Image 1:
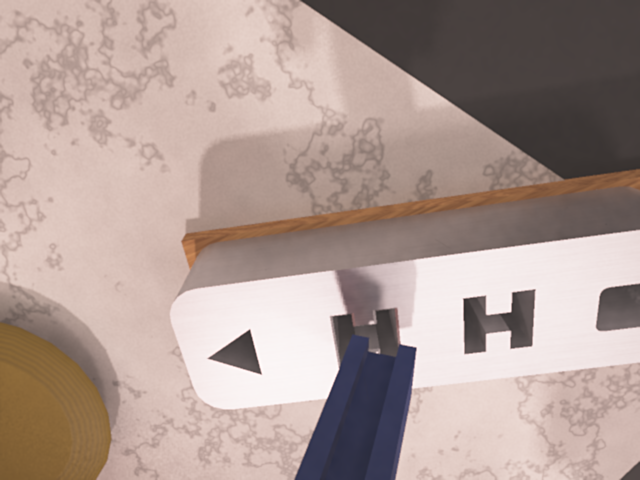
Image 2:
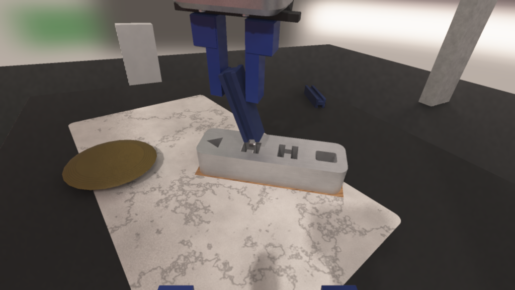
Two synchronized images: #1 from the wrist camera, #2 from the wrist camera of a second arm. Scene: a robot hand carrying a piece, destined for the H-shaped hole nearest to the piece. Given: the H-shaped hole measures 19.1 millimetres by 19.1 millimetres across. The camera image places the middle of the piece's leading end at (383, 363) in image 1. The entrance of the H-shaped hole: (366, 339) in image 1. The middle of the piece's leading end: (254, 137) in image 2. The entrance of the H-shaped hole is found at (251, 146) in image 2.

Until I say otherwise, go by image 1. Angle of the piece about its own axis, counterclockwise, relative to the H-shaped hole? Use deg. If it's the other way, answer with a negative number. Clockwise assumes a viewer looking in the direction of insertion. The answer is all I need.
-8.6
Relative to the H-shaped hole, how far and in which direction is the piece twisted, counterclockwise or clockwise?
It's twisted 8.6° clockwise.
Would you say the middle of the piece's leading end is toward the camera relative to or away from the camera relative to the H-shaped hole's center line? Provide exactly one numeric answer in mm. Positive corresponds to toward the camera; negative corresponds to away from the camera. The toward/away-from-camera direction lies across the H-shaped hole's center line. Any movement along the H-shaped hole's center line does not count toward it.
+0.2
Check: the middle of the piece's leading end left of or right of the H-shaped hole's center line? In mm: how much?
Right, 3.5 mm
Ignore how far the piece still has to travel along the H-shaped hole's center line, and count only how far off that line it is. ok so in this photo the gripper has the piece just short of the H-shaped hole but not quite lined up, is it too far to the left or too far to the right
too far to the right
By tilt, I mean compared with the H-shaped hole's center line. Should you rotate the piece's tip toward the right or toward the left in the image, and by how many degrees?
Toward the left, 17.8°
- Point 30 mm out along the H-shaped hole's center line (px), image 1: (377, 413)
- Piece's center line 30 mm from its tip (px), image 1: (358, 449)
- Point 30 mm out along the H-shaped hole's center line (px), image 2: (251, 123)
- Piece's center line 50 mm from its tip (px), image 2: (239, 95)
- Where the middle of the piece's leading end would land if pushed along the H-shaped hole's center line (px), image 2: (254, 146)
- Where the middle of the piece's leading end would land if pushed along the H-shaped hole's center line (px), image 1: (378, 336)
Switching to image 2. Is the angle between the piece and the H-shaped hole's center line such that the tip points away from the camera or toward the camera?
Toward
